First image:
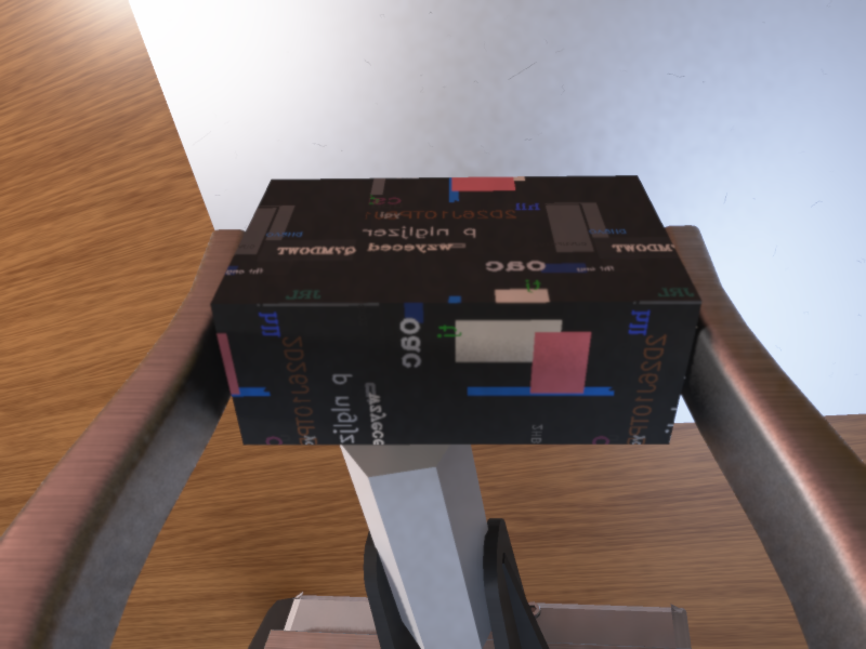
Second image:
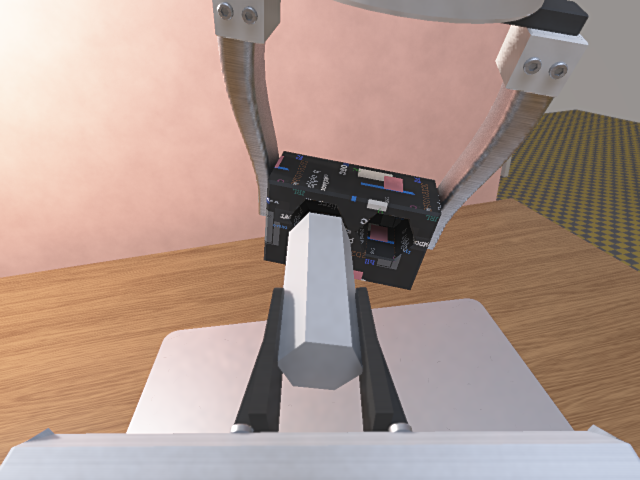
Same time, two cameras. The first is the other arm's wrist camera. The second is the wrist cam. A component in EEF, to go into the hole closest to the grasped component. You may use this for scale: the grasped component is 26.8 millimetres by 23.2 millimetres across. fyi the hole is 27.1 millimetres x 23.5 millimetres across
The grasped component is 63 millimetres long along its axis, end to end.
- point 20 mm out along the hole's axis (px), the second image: (309, 251)
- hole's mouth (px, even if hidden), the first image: (386, 387)
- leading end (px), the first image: (401, 431)
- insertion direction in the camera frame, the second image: [0.15, -0.60, 0.79]
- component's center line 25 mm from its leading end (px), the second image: (320, 277)

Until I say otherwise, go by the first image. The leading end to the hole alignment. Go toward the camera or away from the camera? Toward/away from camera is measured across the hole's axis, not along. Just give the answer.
away

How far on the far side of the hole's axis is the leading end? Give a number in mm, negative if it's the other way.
-2
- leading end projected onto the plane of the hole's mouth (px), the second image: (323, 223)
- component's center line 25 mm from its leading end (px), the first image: (424, 511)

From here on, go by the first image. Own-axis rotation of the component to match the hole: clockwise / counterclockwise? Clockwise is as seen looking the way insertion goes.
counterclockwise
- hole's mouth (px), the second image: (317, 224)
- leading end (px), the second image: (319, 236)
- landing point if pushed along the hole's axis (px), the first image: (399, 391)

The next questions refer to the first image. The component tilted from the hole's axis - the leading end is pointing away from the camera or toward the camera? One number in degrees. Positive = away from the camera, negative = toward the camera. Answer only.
1

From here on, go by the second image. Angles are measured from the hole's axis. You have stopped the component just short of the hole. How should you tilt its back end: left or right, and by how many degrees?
Left, 9°

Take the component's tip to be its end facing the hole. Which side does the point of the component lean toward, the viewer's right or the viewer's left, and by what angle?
The viewer's left, 9°
